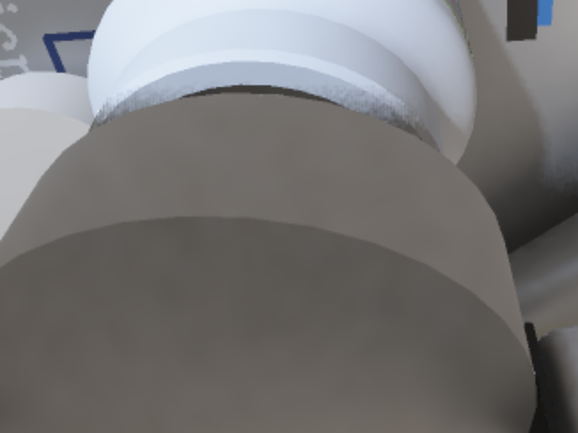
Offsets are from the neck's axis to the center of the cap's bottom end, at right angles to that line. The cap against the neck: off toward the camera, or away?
toward the camera

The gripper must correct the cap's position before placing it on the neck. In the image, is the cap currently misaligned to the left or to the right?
To the right
